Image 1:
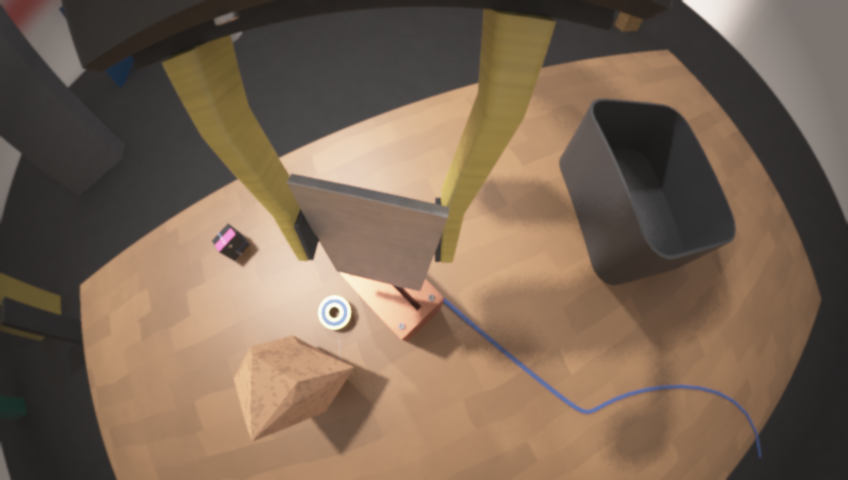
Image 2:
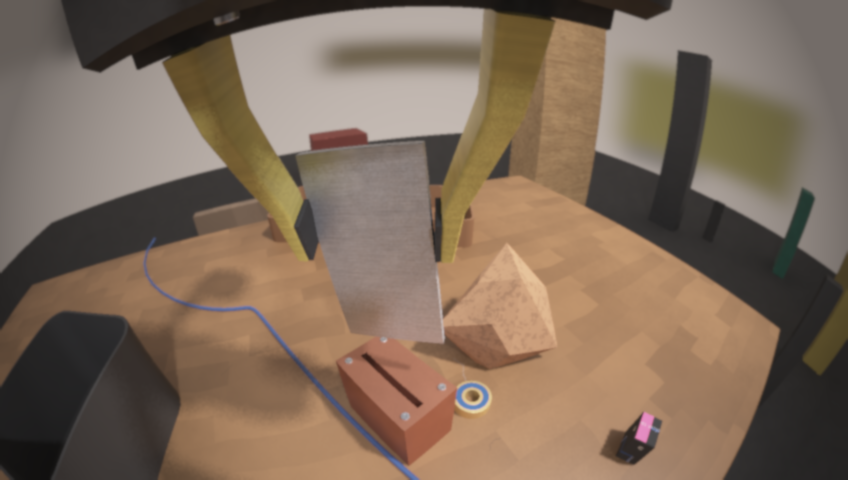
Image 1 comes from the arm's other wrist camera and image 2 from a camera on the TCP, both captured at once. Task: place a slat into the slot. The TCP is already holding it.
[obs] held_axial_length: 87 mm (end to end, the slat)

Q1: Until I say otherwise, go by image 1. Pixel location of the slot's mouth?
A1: (393, 281)
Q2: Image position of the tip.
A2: (378, 279)
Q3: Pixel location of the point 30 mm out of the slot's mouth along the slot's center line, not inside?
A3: (387, 268)
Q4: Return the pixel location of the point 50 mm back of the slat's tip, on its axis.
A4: (372, 244)
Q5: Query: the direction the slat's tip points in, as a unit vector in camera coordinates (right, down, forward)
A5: [-0.09, 0.37, 0.92]
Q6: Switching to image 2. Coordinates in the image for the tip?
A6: (395, 336)
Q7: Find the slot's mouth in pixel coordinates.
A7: (389, 378)
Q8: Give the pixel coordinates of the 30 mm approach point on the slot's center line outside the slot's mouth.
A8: (384, 339)
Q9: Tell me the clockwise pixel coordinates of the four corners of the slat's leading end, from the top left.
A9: (353, 328), (444, 338), (443, 343), (350, 333)
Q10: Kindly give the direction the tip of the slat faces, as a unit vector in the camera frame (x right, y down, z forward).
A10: [0.10, 0.85, 0.51]
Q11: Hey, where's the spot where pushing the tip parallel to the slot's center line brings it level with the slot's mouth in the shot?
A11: (399, 371)
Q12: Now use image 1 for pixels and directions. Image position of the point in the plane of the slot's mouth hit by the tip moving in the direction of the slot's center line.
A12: (385, 289)
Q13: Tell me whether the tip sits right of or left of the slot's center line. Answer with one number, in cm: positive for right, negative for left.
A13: -0.46
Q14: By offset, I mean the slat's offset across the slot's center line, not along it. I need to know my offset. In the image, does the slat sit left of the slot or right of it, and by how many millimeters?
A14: Left of it, 4.6 mm
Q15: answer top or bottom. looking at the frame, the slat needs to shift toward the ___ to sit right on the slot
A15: top
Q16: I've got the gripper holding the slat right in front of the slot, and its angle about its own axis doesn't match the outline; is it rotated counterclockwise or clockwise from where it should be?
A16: It's rotated 34° counterclockwise from where it should be.
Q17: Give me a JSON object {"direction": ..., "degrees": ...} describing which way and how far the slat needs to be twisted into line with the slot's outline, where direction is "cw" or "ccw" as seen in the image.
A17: {"direction": "cw", "degrees": 34}
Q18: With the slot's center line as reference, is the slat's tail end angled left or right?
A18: right
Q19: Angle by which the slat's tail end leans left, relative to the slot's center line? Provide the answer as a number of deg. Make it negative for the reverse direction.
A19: -6
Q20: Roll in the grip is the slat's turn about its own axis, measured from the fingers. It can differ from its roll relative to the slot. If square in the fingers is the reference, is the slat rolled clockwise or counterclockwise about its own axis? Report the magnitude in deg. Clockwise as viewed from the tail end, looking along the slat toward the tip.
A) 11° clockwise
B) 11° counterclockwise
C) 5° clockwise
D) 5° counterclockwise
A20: A
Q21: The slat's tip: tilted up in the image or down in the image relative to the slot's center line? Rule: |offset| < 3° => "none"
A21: none
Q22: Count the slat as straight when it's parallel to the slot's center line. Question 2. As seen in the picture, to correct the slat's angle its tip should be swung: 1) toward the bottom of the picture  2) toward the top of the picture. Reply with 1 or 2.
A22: 2
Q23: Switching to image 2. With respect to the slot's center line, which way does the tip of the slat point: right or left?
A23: right
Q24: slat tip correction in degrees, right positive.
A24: -6
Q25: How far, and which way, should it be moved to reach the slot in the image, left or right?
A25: 5.3 mm left
